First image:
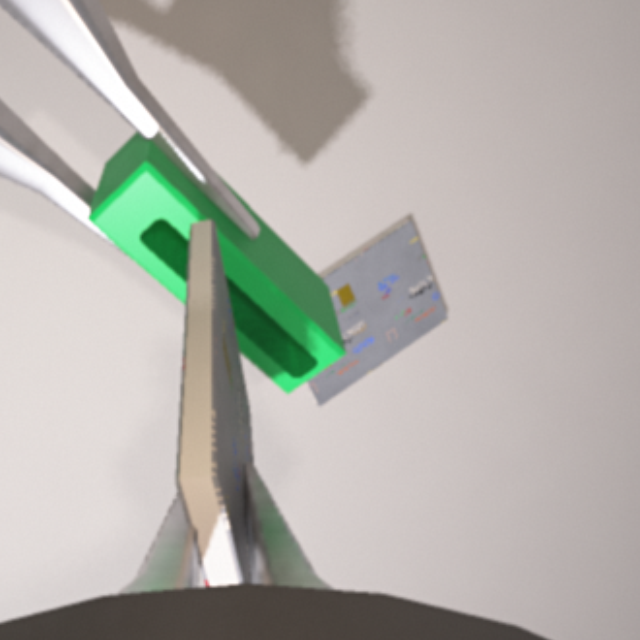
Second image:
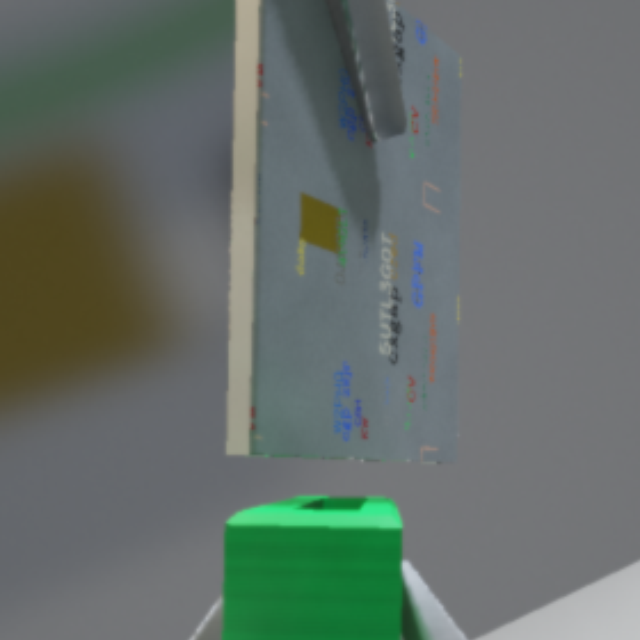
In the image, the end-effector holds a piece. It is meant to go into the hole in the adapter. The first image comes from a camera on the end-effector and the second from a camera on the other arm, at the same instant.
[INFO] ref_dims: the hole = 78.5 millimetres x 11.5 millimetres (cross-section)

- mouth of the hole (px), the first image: [234, 304]
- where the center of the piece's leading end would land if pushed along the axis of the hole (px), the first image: [222, 310]
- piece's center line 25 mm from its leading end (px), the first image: [223, 373]
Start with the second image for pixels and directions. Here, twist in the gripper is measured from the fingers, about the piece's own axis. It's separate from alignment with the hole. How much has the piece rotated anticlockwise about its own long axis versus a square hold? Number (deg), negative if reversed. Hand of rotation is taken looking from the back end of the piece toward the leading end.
9
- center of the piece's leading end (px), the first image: [222, 325]
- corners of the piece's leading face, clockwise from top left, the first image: [189, 223], [214, 219], [250, 410], [229, 413]
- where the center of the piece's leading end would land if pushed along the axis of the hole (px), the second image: [358, 503]
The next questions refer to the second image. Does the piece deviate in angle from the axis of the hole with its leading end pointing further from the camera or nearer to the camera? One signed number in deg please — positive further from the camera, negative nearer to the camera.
0
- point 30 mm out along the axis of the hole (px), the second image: [340, 363]
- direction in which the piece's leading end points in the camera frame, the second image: [-0.02, 1.00, -0.05]
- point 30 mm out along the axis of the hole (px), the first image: [236, 358]
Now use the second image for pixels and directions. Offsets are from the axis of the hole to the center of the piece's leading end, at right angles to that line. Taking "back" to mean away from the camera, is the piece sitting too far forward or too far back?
too far forward
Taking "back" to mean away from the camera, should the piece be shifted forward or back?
back
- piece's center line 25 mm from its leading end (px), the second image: [360, 343]
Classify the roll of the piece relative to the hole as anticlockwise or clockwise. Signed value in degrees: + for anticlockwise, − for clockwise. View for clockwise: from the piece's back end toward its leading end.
-34
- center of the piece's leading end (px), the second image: [358, 459]
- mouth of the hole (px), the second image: [338, 502]
